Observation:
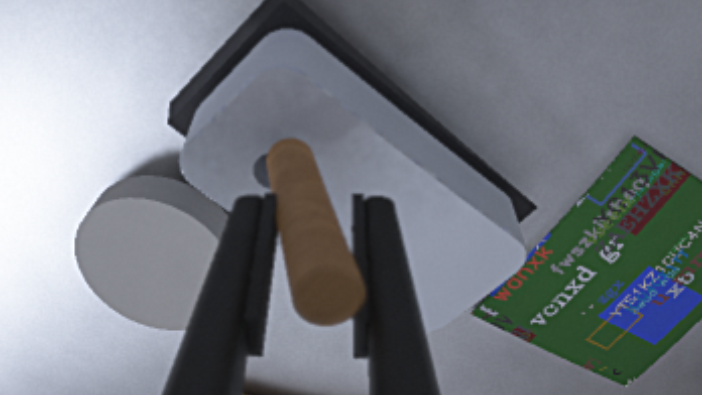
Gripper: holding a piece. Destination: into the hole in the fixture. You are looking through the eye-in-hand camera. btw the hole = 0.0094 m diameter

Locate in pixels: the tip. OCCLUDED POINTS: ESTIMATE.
(290, 159)
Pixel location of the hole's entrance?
(276, 171)
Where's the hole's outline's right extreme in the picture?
(299, 175)
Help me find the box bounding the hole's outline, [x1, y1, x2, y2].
[252, 152, 299, 190]
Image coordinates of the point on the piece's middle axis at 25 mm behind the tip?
(304, 211)
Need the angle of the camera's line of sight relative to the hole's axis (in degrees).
34
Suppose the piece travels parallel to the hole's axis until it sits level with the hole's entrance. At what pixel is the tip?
(291, 145)
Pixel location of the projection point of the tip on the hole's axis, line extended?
(274, 186)
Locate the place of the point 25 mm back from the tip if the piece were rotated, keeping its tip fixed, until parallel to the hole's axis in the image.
(279, 242)
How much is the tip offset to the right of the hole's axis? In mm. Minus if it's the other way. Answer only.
2.3
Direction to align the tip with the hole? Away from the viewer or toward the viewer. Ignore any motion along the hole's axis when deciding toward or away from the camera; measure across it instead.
away
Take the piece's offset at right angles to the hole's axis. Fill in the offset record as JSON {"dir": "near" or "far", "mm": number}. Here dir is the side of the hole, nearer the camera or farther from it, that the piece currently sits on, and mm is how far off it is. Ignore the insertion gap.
{"dir": "near", "mm": 6.9}
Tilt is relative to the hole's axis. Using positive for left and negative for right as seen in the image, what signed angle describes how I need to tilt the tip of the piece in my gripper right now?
-7°
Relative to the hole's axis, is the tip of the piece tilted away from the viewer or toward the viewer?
away
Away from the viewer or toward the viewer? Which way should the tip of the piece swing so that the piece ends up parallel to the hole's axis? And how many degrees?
15° toward
